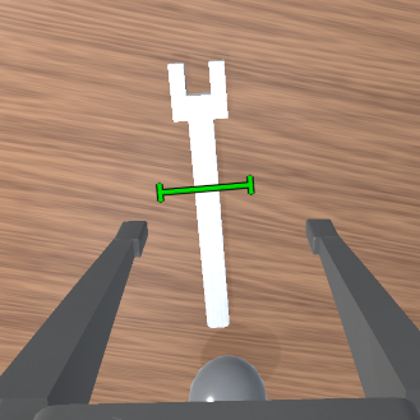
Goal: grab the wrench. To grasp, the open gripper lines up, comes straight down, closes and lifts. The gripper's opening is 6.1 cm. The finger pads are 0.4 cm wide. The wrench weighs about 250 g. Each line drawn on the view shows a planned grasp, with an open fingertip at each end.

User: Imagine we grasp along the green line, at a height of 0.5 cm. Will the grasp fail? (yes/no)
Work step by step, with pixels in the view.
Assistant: Open fingertips: [160, 192] and [250, 184]
Way in: clear.
The fingers overlap it by 0.5 cm from their tips.
Width at the pads: 1.5 cm
Once gripped, the pads press on it head-on.
Weight: about 250 g
Center of mass: [207, 190], 0.1 cm horizontally from the middle of where it's gripped
The pads can hold that.
Answer: no
